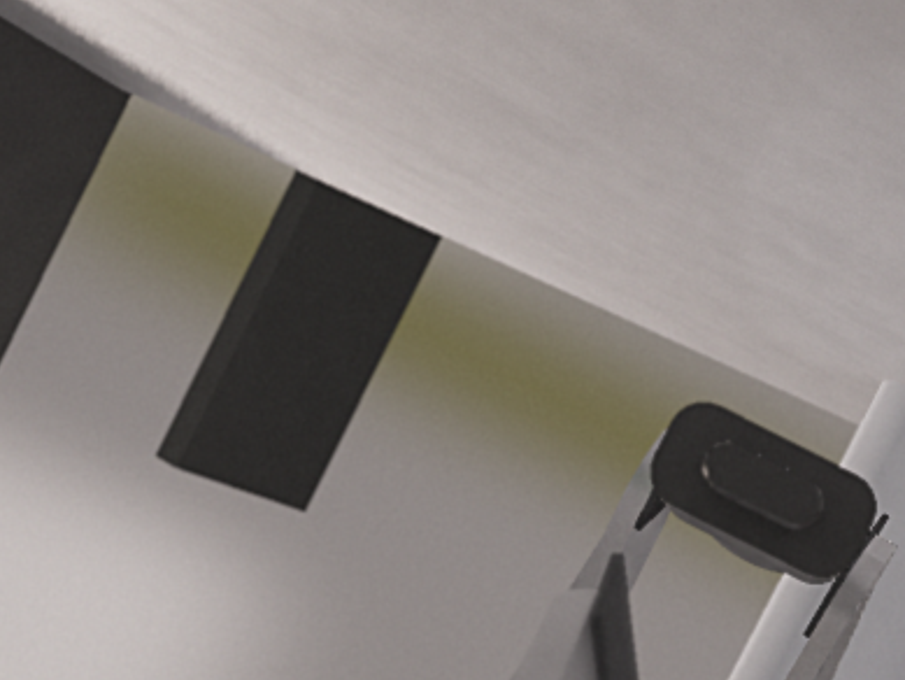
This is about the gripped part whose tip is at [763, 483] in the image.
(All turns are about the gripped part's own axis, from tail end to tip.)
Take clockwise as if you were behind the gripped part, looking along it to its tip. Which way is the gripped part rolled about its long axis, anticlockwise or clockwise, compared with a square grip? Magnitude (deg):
Clockwise, 5°
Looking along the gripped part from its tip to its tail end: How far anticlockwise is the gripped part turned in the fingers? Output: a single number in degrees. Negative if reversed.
5
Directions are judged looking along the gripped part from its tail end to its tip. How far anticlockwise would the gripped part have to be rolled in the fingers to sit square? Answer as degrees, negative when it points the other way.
5
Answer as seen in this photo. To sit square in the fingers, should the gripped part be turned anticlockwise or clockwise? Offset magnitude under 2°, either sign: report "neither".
Clockwise
